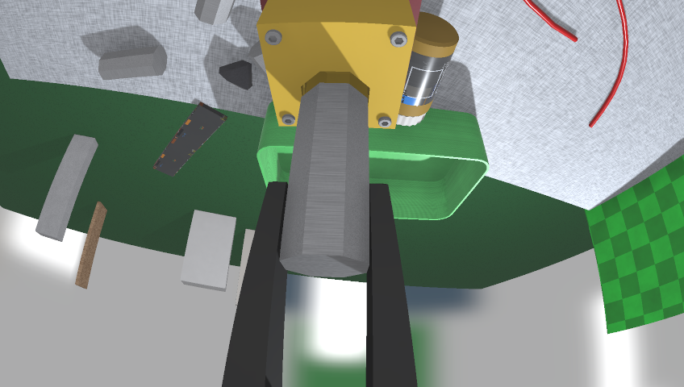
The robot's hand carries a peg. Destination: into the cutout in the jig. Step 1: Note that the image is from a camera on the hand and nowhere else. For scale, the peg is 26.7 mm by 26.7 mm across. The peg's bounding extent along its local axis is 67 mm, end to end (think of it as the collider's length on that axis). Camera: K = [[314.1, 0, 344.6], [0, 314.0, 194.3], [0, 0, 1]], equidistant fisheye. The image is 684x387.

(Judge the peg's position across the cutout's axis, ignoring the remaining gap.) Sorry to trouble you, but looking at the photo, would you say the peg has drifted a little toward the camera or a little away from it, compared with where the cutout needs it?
away
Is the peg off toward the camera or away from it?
away
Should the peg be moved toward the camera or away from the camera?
toward the camera
